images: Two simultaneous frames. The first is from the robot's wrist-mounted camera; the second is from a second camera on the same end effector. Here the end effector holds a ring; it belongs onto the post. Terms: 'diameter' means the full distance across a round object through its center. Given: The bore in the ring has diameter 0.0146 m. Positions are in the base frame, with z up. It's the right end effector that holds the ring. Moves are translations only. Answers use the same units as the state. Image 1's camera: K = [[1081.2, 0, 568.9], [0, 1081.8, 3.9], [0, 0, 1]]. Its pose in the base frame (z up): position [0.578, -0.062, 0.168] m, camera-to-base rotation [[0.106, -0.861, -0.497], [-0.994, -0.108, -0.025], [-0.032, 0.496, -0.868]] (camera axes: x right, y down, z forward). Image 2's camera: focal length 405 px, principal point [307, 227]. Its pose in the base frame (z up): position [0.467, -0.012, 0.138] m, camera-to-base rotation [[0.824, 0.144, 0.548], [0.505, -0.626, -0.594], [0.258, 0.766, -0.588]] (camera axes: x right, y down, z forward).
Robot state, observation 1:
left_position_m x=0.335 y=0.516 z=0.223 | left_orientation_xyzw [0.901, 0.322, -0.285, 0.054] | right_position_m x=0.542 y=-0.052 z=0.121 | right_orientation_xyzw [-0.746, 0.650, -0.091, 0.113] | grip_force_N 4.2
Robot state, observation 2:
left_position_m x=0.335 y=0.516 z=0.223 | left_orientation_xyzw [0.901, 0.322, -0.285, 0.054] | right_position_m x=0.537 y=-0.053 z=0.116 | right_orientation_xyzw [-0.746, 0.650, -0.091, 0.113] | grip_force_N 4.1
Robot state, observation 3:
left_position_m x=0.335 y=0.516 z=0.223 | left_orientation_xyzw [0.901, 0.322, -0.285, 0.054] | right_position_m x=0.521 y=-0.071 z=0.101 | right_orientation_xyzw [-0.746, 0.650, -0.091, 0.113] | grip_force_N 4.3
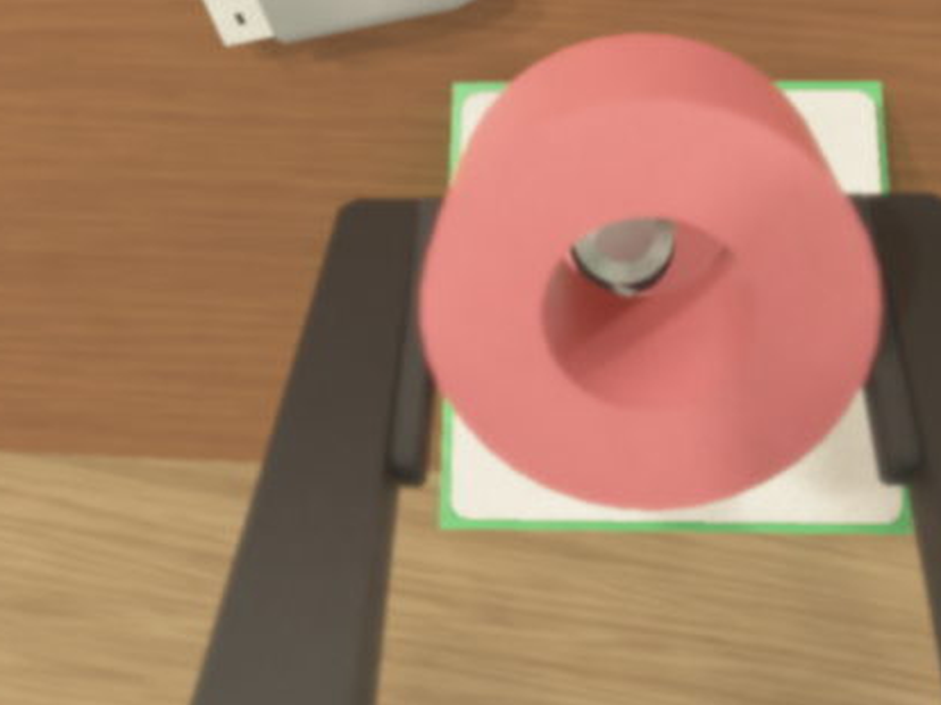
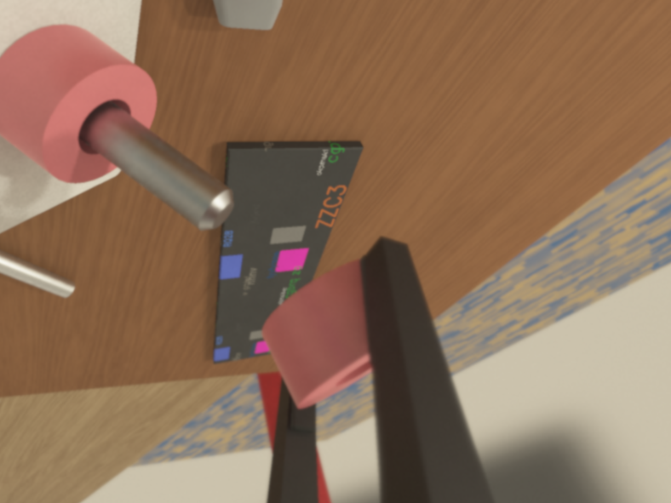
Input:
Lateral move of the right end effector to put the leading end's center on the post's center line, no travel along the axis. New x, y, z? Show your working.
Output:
Now at x=0.521 y=-0.071 z=0.101
Move by x=0.000 y=0.001 z=0.000
x: 0.521 + 0.000 = 0.521
y: -0.071 + 0.001 = -0.070
z: 0.101 + 0.000 = 0.101
Answer: x=0.521 y=-0.070 z=0.101
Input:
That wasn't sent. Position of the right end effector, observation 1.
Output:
x=0.542 y=-0.052 z=0.121
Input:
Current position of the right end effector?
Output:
x=0.521 y=-0.071 z=0.101
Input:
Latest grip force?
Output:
4.3 N
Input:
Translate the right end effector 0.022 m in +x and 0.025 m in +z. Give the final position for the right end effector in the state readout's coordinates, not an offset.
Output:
x=0.543 y=-0.071 z=0.126
